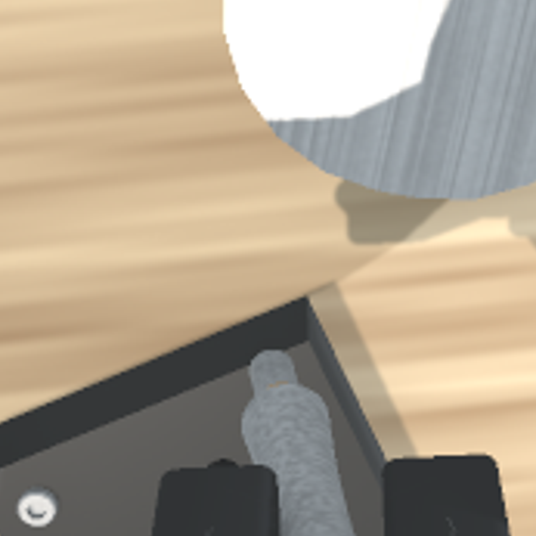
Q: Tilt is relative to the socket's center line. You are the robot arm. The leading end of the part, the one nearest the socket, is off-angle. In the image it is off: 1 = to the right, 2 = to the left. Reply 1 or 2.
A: 2
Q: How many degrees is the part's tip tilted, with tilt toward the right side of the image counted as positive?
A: -6.9°
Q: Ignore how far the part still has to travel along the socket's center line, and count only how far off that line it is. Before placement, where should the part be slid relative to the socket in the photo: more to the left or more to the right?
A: It should be slid more to the left.
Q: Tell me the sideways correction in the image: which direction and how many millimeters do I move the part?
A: Left, 4.1 mm
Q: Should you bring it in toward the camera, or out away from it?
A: Out away from it
